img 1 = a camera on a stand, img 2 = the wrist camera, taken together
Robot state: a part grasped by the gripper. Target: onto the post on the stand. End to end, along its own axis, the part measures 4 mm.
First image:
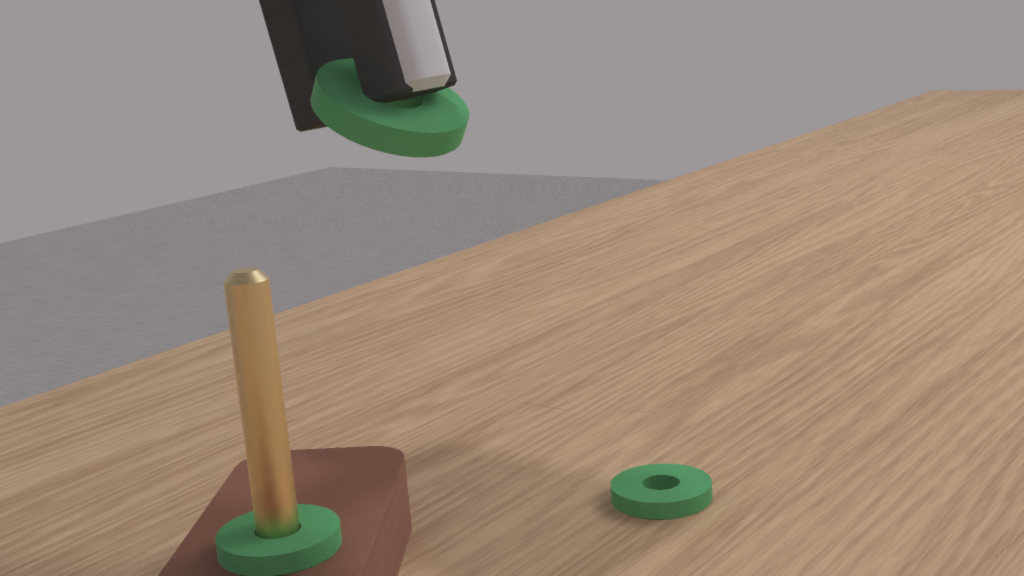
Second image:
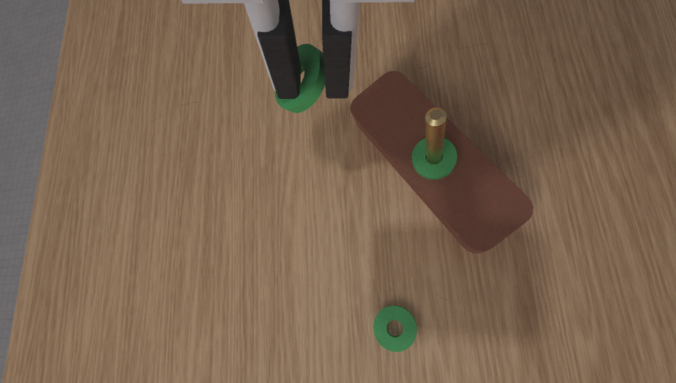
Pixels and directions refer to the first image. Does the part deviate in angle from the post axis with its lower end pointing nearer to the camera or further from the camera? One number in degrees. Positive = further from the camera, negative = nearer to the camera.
21
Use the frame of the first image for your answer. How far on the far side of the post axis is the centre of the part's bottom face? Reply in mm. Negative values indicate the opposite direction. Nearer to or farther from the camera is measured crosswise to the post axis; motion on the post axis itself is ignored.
-37.0
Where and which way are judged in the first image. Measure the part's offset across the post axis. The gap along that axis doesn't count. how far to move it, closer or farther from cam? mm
farther, 37.0 mm
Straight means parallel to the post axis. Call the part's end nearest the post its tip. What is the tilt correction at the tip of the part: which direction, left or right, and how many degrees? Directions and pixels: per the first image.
Right, 18°
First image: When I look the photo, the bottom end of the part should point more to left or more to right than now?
right
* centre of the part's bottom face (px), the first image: (387, 119)
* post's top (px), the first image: (245, 270)
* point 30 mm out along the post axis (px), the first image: (223, 101)
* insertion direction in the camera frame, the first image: [0.07, 0.97, 0.24]
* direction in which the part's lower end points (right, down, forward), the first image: [-0.29, 0.82, 0.49]
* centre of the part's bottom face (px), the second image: (304, 81)
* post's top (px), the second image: (435, 114)
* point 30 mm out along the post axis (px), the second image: (437, 71)
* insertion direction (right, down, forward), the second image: [0.25, 0.23, 0.94]
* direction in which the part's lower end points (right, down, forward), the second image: [0.66, 0.17, 0.73]
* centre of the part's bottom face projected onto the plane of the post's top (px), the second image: (327, 116)
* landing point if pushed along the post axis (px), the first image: (404, 302)
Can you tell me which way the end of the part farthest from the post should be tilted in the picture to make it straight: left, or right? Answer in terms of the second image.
Right
